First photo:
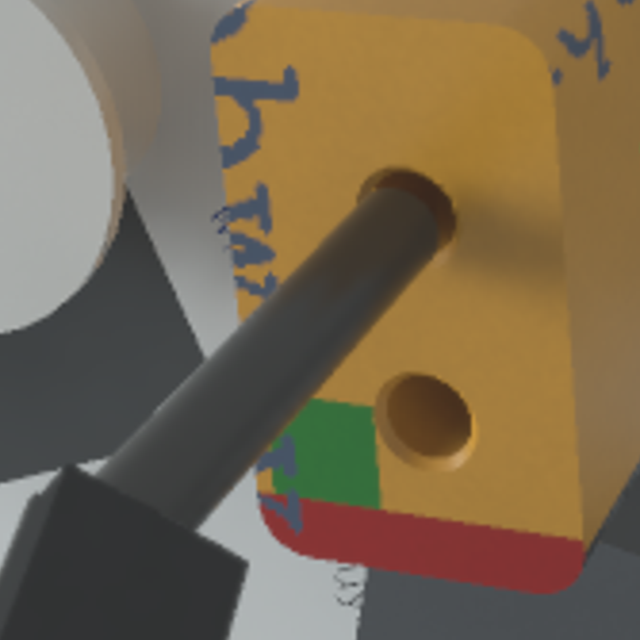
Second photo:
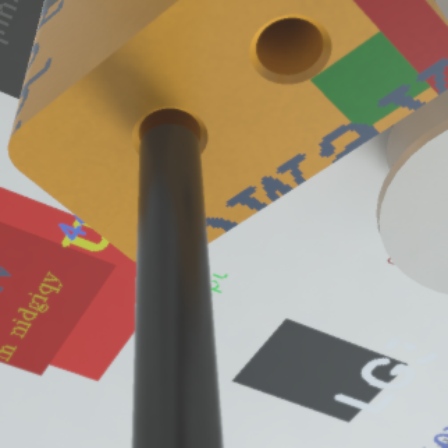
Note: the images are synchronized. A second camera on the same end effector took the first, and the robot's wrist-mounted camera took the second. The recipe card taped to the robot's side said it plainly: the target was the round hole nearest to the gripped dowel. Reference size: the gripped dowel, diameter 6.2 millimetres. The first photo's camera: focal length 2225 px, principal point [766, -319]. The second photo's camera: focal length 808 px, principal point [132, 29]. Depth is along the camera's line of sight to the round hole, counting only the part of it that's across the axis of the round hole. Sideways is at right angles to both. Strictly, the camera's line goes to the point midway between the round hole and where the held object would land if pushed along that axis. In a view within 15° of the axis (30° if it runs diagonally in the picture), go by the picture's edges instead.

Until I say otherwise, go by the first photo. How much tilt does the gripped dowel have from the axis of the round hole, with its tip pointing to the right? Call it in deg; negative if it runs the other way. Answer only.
0

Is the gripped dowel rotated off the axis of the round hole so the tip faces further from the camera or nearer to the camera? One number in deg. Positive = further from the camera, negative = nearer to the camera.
0

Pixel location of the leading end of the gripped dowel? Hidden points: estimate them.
[397, 230]

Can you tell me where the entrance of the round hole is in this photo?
[408, 218]

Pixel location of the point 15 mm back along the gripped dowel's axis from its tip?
[290, 345]

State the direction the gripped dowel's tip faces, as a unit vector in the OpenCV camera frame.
[0.28, -0.24, 0.93]

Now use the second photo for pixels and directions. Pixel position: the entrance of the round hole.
[169, 137]

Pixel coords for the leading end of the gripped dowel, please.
[169, 148]

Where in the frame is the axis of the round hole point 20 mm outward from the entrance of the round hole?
[173, 288]

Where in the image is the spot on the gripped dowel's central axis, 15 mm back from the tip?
[172, 259]

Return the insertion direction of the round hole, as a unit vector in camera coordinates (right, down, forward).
[0.02, -0.50, 0.87]

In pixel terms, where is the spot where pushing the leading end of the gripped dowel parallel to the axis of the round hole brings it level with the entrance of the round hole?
[169, 138]

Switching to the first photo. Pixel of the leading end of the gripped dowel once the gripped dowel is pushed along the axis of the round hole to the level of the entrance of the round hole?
[407, 218]

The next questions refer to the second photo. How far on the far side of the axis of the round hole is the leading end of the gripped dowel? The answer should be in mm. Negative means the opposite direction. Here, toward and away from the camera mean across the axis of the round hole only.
0.0
